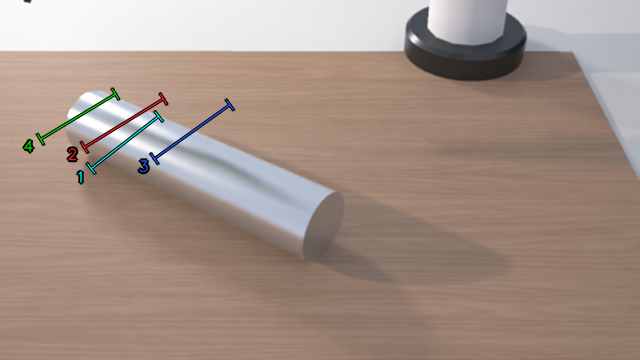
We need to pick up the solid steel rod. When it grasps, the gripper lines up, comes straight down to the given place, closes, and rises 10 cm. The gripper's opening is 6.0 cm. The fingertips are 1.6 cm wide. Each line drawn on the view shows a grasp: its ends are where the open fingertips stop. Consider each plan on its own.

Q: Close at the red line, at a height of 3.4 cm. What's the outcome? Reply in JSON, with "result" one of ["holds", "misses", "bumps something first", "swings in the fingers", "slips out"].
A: {"result": "slips out"}

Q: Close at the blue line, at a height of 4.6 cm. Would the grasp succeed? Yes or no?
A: No
